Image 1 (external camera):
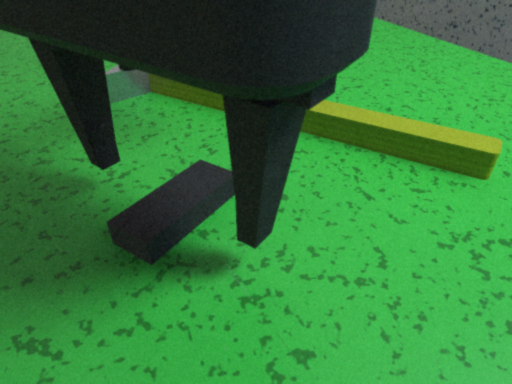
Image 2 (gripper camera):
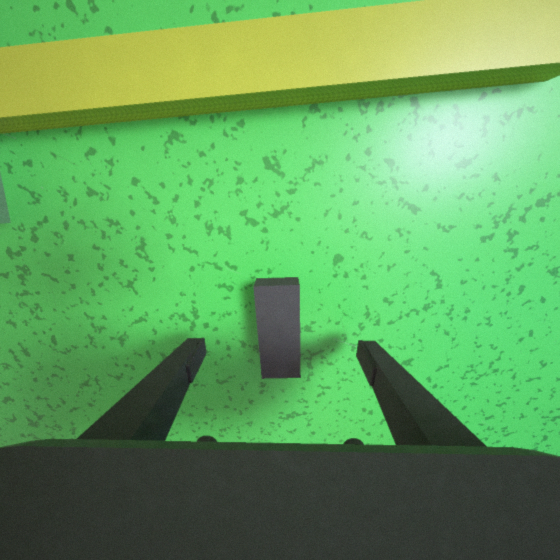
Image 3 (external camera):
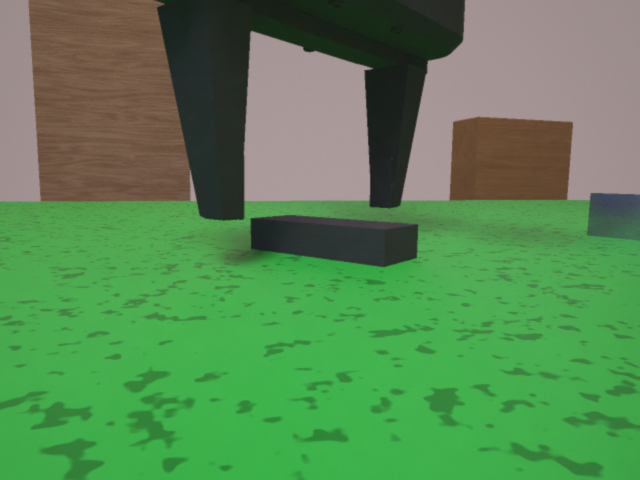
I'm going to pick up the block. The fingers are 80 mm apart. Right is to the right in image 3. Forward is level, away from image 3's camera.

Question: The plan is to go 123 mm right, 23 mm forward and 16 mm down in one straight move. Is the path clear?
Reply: No
